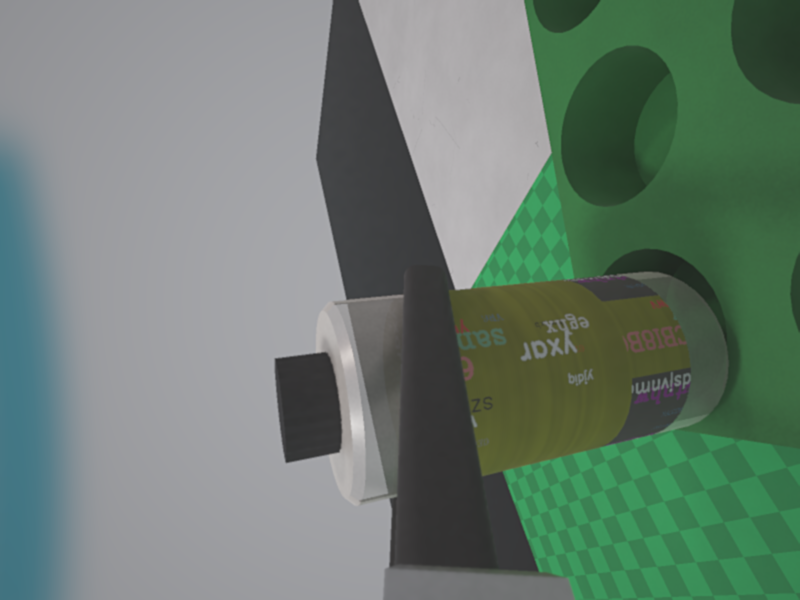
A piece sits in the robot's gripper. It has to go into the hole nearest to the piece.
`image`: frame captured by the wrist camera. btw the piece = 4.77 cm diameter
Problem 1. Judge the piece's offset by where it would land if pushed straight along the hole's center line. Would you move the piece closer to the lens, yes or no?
No

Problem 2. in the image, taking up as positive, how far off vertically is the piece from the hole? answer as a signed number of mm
-6.9 mm

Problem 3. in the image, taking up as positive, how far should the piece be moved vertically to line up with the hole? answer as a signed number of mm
+6.9 mm
